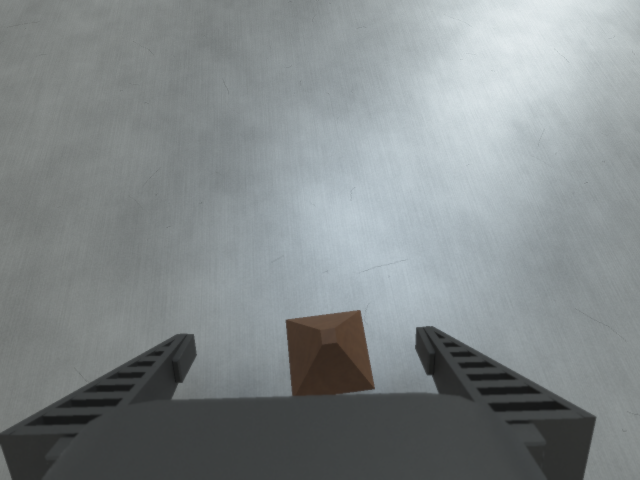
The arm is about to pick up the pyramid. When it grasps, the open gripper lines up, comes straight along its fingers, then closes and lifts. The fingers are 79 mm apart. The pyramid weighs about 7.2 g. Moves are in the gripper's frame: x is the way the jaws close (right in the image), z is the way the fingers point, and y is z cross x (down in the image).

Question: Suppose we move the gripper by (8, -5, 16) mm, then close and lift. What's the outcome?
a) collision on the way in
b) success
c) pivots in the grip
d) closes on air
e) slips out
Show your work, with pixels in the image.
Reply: Open fingertips: (225, 311) and (425, 305)
Their height above the table: 18 mm
Way in: clear.
The fingers overlap it by 17 mm from their tips.
They meet a corner or a slope.
That's too steep for friction to hold.
Answer: e
